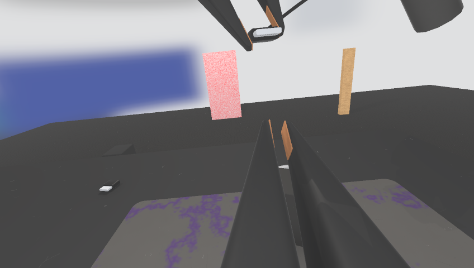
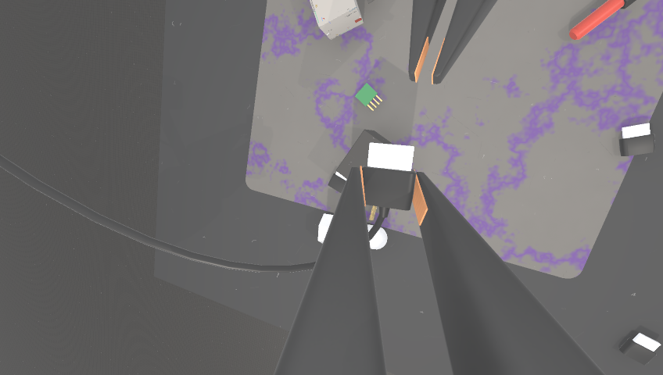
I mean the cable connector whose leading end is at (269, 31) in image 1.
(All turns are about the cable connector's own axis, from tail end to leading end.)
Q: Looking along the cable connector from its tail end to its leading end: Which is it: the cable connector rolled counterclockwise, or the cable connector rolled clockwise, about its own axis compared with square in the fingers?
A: counterclockwise
